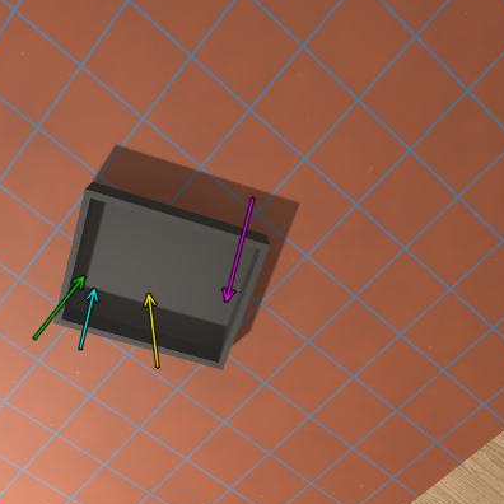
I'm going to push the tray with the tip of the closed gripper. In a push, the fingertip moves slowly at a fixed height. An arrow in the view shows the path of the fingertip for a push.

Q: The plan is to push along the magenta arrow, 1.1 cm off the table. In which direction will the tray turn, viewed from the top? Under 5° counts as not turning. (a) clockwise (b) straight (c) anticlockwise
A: a
